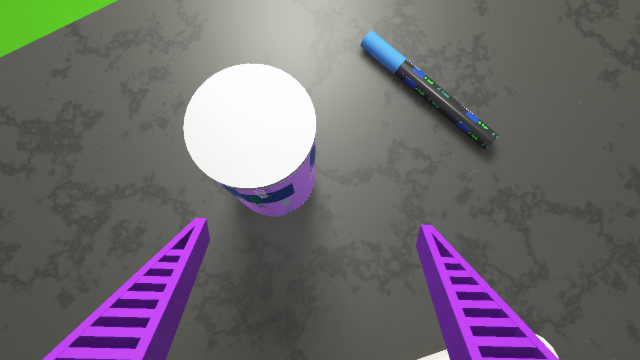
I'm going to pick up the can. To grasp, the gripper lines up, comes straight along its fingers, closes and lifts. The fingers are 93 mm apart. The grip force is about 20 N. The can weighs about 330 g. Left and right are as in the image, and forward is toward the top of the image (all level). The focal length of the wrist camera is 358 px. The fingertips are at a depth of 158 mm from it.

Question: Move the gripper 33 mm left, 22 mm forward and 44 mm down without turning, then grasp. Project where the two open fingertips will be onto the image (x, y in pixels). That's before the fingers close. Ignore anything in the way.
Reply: (174, 197) and (336, 202)

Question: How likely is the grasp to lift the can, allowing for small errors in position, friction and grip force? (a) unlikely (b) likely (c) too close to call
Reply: a
